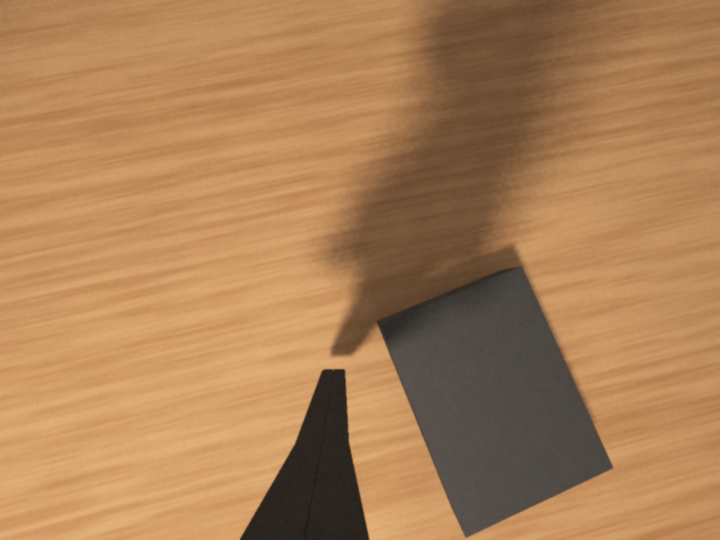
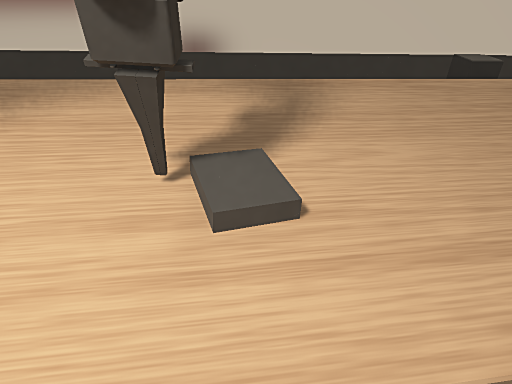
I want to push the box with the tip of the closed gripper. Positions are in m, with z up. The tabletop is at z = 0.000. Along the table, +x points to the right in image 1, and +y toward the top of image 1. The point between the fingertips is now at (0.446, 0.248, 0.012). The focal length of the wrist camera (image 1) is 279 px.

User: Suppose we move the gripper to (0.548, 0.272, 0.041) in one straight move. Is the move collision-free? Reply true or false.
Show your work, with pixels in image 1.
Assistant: Path of the gripper's tip: (333, 372) to (560, 332)
Height above the table: 0.012 m to 0.041 m
After 0.027 m, a finger hits the box at (394, 361).
Answer: false
